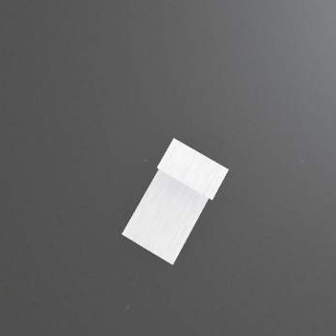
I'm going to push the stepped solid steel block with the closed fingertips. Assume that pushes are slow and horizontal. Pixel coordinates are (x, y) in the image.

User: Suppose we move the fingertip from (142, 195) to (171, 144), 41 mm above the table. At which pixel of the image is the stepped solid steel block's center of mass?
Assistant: (181, 187)

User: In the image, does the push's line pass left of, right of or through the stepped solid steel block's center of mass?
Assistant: Left of it

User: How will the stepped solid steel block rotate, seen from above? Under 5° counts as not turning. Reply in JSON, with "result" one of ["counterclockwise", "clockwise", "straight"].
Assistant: {"result": "clockwise"}
